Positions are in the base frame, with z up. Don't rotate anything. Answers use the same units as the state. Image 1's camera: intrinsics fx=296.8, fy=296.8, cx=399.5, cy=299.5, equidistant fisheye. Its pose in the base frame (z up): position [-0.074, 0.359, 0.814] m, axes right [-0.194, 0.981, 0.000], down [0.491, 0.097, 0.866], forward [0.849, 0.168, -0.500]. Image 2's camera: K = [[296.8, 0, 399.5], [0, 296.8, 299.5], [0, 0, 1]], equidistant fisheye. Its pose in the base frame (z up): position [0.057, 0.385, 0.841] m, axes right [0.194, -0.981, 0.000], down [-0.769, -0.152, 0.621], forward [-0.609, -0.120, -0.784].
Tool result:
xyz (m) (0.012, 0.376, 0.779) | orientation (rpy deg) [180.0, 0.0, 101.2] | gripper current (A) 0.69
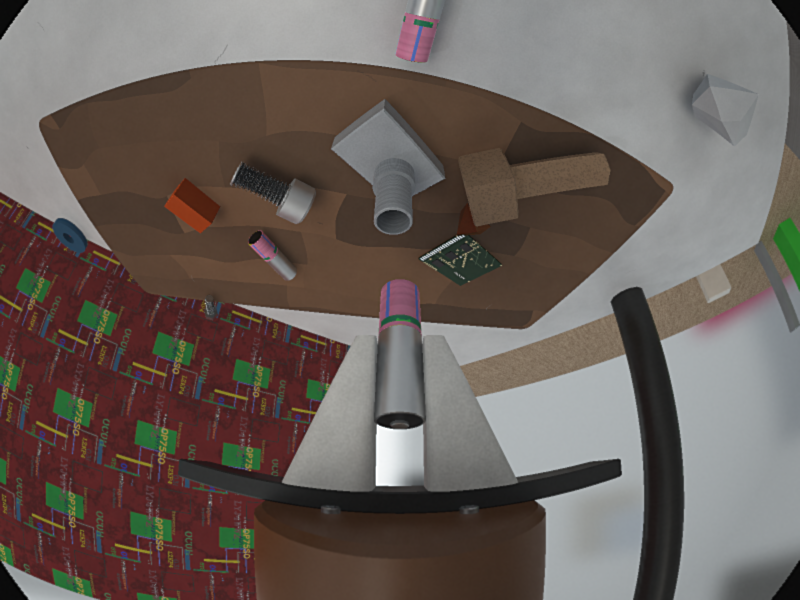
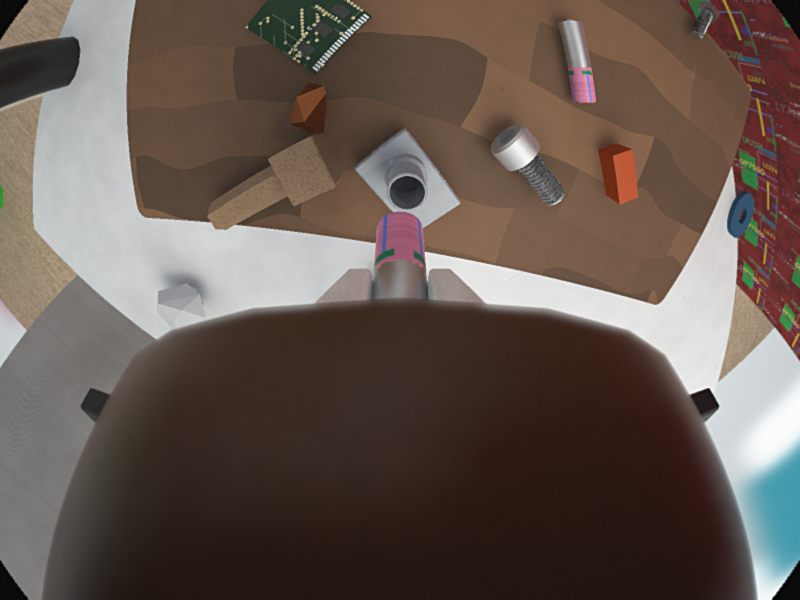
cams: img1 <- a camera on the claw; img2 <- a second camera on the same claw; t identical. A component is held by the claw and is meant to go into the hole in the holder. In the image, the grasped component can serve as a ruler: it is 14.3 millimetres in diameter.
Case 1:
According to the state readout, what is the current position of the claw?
(0.012, 0.376, 0.779)
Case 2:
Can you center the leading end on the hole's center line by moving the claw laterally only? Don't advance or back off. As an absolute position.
(0.013, 0.373, 0.779)
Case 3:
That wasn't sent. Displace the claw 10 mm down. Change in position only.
(0.000, 0.000, -0.010)
